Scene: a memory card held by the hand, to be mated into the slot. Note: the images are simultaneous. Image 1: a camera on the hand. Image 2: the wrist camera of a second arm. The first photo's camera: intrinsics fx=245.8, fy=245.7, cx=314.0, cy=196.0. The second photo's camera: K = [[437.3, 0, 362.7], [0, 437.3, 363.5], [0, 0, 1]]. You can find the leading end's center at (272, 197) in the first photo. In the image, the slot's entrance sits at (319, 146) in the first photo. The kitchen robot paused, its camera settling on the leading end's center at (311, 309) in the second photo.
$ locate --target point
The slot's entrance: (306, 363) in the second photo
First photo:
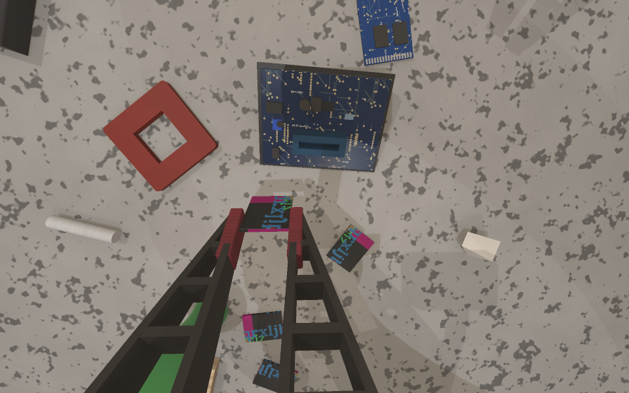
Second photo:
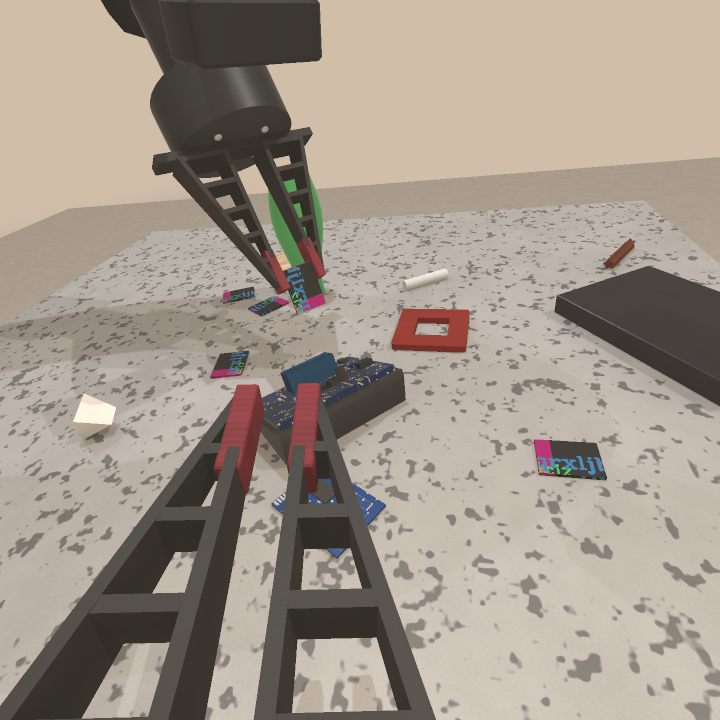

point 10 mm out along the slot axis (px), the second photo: (301, 349)
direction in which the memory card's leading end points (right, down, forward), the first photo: [-0.02, -0.49, 0.87]
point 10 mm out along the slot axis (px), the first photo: (319, 151)
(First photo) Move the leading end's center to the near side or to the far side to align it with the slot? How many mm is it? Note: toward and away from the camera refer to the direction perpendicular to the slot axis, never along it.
25 mm to the near side
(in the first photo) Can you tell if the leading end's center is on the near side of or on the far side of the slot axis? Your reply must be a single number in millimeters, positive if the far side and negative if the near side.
25
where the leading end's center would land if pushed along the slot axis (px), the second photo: (325, 345)
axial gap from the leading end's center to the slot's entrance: 29 mm
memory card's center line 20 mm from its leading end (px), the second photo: (302, 282)
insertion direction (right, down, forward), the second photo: [0.31, 0.91, 0.28]
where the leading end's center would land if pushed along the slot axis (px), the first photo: (278, 177)
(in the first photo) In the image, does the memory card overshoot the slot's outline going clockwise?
No.
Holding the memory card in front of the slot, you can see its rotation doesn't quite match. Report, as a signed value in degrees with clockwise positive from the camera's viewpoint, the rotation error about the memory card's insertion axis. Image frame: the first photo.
-5 degrees
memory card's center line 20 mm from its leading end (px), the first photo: (267, 216)
